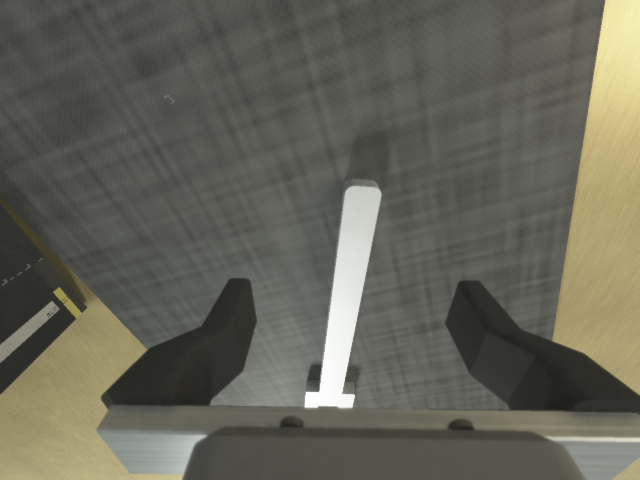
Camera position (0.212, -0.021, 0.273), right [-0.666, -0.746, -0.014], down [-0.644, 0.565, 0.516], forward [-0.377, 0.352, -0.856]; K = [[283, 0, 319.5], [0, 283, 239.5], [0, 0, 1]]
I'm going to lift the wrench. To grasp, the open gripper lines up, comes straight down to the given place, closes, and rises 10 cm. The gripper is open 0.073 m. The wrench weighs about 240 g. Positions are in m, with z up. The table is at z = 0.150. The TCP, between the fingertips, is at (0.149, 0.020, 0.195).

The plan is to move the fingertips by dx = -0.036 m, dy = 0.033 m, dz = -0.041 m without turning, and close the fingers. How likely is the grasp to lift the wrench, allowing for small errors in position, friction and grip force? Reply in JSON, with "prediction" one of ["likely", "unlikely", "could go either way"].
{"prediction": "likely"}

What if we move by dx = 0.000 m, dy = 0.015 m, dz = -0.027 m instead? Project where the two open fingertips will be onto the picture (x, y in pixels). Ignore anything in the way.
(245, 276) and (400, 278)

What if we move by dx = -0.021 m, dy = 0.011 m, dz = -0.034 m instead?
(285, 289) and (427, 290)

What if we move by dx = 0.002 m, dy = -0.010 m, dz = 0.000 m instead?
(269, 284) and (475, 286)

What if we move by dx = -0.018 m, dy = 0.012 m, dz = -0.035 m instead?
(279, 284) and (421, 285)
